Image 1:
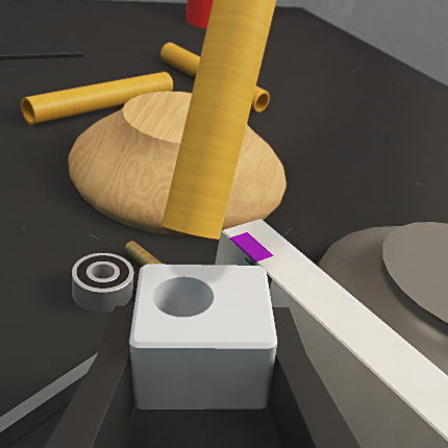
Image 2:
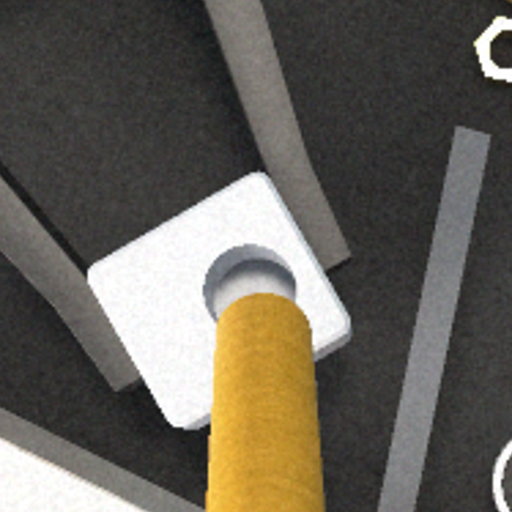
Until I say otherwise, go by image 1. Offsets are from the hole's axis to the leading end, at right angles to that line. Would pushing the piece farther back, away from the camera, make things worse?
Yes
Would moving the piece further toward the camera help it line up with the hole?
Yes
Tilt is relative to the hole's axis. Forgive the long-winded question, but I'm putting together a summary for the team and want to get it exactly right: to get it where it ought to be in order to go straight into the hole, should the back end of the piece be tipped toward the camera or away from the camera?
Toward
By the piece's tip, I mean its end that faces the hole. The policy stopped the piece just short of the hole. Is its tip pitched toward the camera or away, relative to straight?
Its tip is pitched toward the camera.
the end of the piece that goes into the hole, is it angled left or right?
left
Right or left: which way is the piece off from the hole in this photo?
It's off to the right.
